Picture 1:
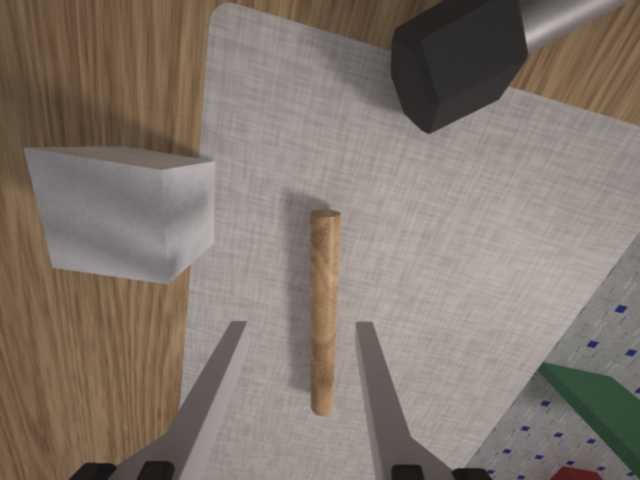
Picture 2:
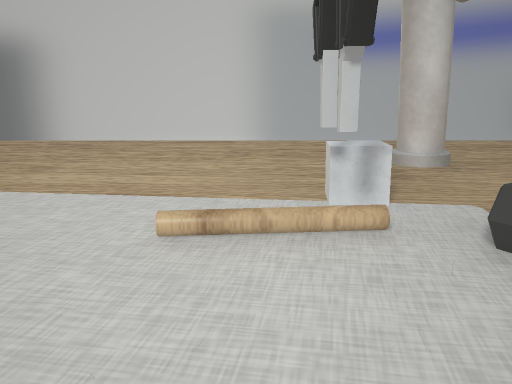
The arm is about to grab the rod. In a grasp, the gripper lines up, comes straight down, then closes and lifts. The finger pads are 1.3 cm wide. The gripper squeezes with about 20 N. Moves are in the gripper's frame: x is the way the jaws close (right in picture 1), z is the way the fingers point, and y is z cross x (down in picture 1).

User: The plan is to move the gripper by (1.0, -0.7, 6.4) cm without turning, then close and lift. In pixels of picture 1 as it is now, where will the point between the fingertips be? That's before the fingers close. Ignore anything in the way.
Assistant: (324, 257)

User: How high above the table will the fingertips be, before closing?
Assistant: 1.3 cm

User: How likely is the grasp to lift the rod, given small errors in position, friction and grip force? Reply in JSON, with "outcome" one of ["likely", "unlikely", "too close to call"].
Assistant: {"outcome": "too close to call"}

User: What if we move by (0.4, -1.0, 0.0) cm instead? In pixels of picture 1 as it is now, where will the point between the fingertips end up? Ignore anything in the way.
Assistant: (311, 314)

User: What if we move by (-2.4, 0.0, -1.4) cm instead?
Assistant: (239, 356)

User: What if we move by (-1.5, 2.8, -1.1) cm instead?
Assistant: (268, 401)
